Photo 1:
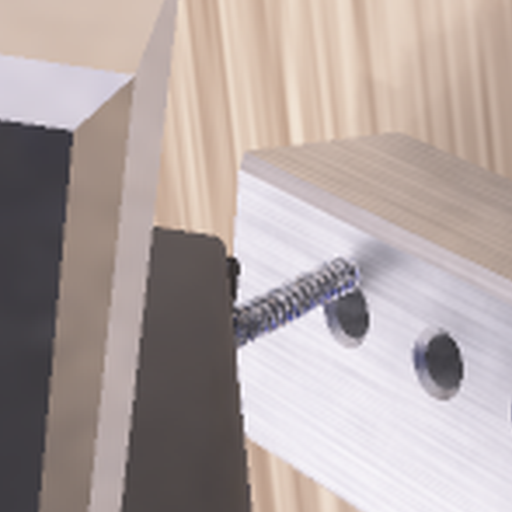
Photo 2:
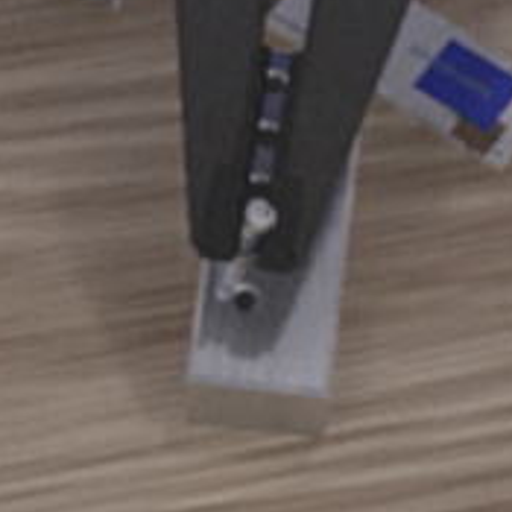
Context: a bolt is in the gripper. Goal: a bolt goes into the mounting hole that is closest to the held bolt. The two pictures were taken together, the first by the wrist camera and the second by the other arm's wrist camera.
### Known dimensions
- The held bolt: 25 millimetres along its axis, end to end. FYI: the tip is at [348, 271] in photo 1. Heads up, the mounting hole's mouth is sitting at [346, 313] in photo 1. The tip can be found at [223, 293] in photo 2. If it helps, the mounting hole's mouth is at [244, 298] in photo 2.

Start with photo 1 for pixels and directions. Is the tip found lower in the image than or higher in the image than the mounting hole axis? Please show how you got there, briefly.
Tip at [348, 271], mounting hole at [346, 313]
Gap along the axis ≈ 0.5 mm
Pushed straight in, it lands at [353, 270]
Its miss has a component of 40.8 px up in the image
Scale that way ≈ 13.01 px/mm
Offset = 40.8 / 13.01 = 3.1 mm
So: higher
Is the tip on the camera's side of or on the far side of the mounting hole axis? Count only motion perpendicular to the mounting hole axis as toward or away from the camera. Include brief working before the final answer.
Photo 1: tip at [348, 271], mounting hole at [346, 313]
Photo 2: tip at [223, 293], mounting hole at [244, 298]
Let g be the gap along the axis, d the offset away from photo 1's camera, and s the offset downward in photo 1
s ≈ -3.1 mm
In photo 1 it looks -0.8 mm out along the axis: 0.8 g + 0.61 d + 0.01 s = -0.8
In photo 2 it looks 0.8 mm out along the axis: 0.48 g - 0.82 d + 0.31 s = 0.8
Solving: g = 0.5 mm, d = -1.9 mm
So: camera's side
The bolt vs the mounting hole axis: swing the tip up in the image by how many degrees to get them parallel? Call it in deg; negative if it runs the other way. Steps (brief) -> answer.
Tip at [348, 271]
10 mm back along its center line: [248, 322]
If it were straight, that would be at [242, 290]
The difference has a component of 32.5 px down in the image
At about 13.66 px/mm, that's 32.5 / 13.66 = 2.4 mm
Its tail end leans asin(2.4 / 10) = 14° that way, so its tip points up in the image
So: -14
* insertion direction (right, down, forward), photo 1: [0.76, -0.17, 0.62]
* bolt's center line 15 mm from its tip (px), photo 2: [245, 246]
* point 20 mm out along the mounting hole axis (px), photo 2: [246, 237]
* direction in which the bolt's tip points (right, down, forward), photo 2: [-0.25, 0.35, 0.90]
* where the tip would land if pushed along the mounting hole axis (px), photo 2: [223, 294]
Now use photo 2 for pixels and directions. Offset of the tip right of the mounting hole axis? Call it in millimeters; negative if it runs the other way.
-3.6
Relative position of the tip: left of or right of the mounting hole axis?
left
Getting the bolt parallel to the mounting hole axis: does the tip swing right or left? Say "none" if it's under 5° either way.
right
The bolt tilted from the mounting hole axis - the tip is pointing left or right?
left
